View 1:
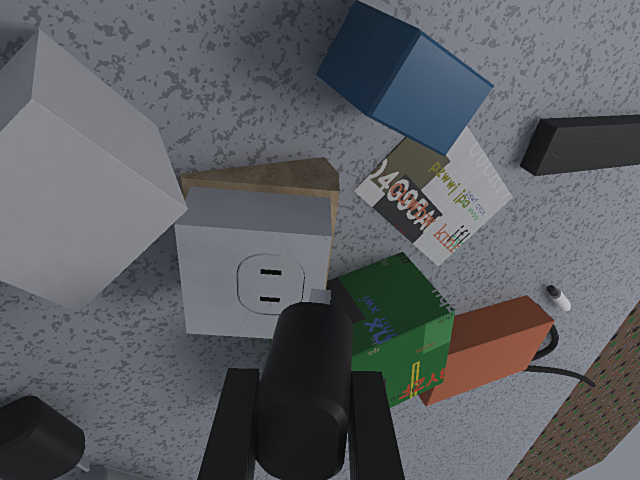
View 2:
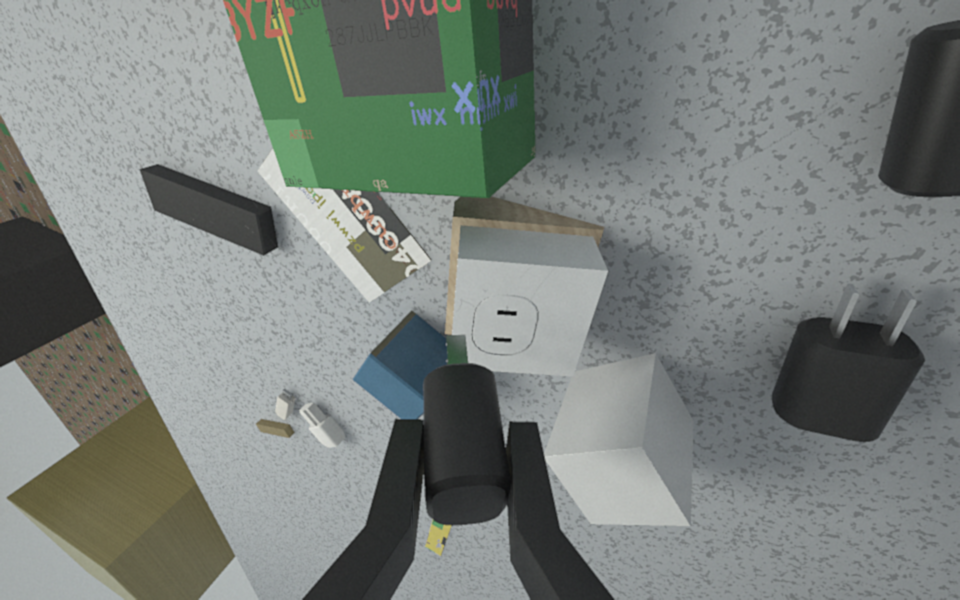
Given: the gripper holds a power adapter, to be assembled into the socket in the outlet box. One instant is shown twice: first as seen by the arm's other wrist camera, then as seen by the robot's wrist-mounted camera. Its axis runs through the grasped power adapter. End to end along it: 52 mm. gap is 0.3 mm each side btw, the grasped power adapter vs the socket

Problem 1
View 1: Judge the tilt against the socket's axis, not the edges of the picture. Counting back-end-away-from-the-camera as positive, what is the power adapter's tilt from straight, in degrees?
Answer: -8 degrees

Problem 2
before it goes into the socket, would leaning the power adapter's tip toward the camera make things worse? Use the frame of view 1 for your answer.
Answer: no

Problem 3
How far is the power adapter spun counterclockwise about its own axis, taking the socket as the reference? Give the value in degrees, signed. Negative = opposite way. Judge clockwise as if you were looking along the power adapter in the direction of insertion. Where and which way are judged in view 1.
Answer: 3

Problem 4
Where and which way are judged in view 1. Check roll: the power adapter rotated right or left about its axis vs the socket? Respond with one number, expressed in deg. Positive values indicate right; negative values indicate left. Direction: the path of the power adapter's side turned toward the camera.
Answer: -3

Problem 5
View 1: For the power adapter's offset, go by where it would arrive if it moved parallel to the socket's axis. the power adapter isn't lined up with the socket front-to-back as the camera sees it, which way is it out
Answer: forward, toward the camera
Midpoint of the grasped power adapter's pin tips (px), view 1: (320, 306)
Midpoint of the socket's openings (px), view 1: (270, 286)
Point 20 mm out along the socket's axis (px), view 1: (264, 330)
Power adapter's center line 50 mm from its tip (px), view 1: (298, 439)
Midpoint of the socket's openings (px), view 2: (504, 326)
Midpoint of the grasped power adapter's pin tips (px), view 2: (455, 347)
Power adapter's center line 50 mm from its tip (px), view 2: (467, 500)
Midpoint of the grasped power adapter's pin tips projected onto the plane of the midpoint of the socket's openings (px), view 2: (457, 327)
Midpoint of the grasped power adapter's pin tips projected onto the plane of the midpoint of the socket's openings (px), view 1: (320, 285)

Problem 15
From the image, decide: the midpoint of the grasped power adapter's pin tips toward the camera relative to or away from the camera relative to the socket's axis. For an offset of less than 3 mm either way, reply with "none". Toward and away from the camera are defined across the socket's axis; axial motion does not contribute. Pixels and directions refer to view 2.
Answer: none
